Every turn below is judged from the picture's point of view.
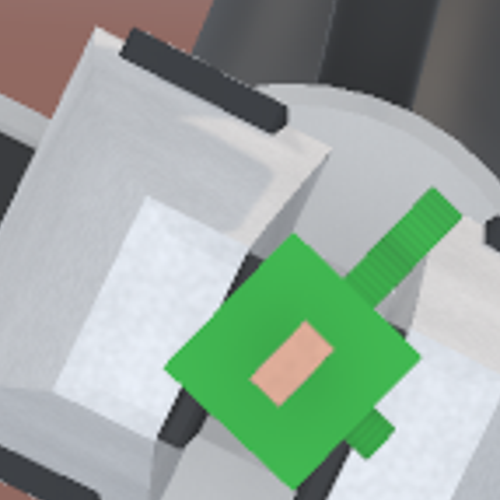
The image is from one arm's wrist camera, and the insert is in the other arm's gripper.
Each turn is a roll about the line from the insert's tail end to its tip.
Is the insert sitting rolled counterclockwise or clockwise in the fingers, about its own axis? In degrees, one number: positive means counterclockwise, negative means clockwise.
-18
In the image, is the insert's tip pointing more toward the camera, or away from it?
Toward
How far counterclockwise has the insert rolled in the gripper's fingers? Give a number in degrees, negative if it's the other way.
-18
